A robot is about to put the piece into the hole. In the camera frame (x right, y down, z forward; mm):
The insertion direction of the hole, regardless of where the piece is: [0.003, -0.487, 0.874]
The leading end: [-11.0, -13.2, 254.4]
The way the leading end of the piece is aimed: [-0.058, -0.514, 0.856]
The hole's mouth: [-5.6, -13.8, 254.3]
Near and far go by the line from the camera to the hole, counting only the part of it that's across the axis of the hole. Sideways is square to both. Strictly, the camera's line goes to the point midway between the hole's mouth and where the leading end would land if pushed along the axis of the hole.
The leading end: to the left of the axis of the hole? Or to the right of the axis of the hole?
left

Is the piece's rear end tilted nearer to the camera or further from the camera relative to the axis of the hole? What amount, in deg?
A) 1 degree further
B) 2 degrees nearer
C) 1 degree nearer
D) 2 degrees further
D

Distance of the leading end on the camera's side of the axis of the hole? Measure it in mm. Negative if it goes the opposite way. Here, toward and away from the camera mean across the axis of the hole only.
-1

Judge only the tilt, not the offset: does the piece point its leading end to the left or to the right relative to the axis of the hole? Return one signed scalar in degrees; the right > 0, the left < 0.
-4
